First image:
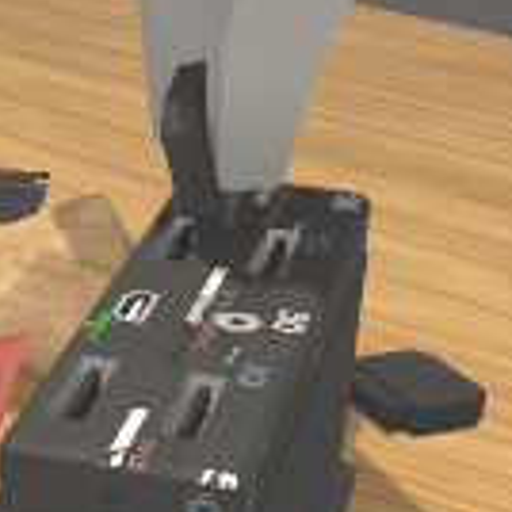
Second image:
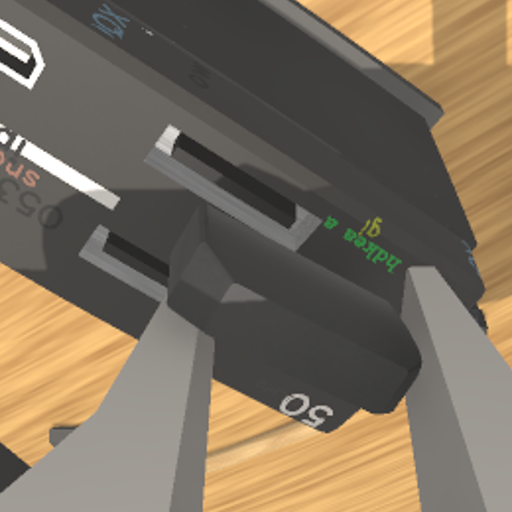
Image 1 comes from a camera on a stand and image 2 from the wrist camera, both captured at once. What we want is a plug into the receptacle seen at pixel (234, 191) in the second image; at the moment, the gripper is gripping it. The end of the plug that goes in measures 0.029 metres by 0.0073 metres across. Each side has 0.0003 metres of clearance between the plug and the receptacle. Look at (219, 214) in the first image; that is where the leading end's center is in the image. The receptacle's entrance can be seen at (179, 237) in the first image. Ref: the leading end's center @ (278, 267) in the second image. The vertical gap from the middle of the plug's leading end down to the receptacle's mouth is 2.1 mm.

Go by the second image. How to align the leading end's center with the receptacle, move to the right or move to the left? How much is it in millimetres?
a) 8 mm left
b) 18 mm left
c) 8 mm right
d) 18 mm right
a

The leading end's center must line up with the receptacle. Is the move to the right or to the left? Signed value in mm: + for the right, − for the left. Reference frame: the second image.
-8

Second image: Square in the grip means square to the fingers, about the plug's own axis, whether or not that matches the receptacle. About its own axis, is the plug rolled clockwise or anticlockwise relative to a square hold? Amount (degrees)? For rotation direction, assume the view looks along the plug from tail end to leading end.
31° clockwise

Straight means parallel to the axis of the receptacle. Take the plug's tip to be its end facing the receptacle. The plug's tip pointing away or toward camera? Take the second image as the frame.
away

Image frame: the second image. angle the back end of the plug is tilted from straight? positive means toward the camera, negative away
+17°

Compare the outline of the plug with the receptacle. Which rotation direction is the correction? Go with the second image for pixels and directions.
Clockwise

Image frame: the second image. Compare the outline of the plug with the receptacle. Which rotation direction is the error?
Counterclockwise

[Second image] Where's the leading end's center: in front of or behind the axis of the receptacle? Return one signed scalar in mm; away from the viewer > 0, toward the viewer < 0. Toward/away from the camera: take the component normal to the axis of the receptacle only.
13

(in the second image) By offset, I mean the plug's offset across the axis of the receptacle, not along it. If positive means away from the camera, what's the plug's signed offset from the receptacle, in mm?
+13 mm

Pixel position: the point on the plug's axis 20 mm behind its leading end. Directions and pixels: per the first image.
(200, 136)

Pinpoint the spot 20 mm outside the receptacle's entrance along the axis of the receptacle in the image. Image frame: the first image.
(186, 155)

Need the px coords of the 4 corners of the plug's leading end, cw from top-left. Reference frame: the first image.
(212, 193), (241, 188), (227, 235), (196, 241)

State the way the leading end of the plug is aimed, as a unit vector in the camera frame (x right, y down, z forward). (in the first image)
[0.28, 0.85, 0.45]

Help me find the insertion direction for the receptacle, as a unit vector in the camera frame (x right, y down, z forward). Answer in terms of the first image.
[-0.04, 0.88, 0.47]

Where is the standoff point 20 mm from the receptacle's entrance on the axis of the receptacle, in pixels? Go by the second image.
(227, 264)

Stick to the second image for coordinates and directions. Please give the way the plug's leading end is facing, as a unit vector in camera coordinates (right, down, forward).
[-0.11, -0.17, 0.98]

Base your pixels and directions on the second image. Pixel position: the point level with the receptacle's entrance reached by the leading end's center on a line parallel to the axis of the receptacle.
(278, 260)

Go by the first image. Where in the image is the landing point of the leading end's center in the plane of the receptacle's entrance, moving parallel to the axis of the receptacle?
(218, 222)

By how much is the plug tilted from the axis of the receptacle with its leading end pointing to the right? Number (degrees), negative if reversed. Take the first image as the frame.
18

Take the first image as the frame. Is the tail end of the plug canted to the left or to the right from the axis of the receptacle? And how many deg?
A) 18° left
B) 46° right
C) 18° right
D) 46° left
A
